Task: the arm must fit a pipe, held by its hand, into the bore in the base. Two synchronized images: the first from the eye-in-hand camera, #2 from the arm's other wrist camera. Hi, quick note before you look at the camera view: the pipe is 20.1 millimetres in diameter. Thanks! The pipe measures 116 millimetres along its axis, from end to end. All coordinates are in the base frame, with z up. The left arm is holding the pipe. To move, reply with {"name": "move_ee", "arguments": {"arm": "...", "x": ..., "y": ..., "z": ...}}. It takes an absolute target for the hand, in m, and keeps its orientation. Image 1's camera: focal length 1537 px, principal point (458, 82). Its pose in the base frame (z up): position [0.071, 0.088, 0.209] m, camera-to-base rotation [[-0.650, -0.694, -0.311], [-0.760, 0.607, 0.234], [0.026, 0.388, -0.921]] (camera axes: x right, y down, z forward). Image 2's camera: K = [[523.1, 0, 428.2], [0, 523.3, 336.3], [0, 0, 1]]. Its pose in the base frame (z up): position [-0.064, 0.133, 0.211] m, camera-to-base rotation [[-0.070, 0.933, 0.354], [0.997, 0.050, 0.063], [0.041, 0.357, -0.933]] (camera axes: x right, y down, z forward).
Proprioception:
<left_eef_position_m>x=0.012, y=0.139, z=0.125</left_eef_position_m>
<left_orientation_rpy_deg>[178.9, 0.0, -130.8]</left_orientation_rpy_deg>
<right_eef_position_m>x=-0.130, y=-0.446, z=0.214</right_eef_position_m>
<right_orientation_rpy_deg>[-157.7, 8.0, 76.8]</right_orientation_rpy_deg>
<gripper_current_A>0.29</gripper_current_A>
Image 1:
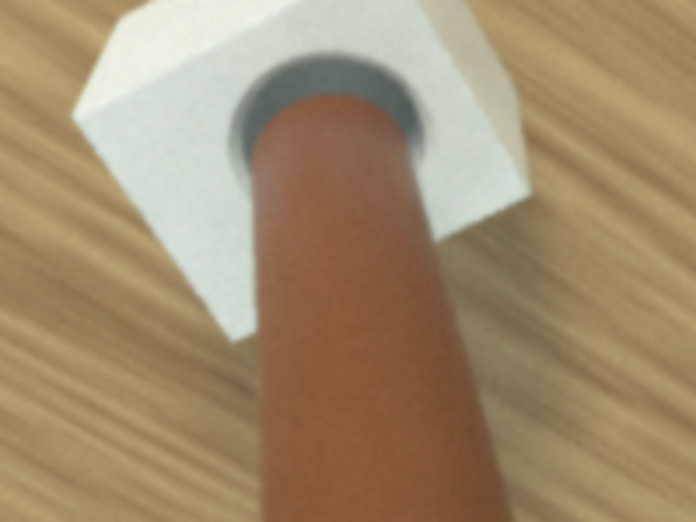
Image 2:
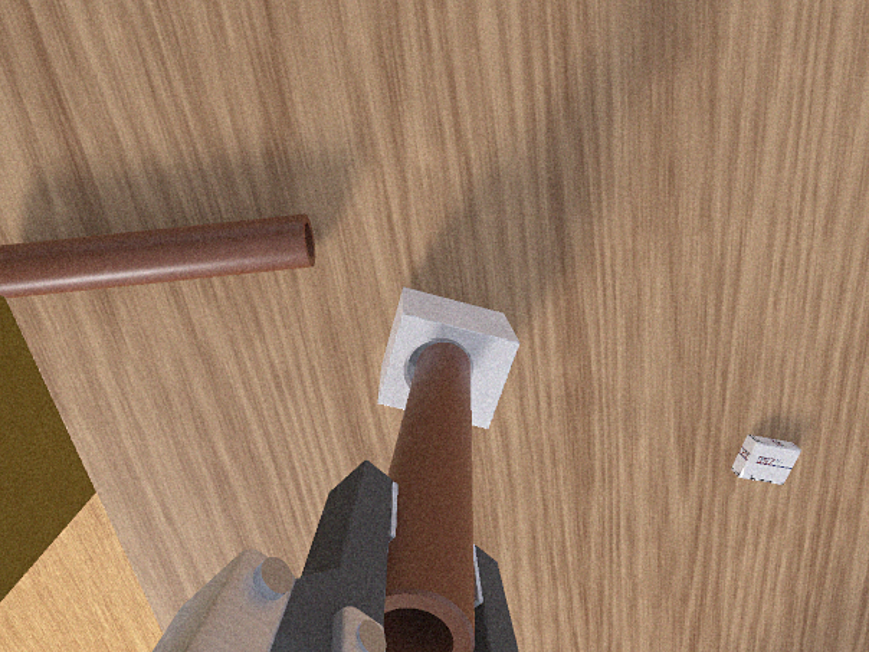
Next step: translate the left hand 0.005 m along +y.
{"name": "move_ee", "arguments": {"arm": "left", "x": 0.012, "y": 0.144, "z": 0.125}}
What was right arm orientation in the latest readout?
[-157.7, 8.0, 76.8]
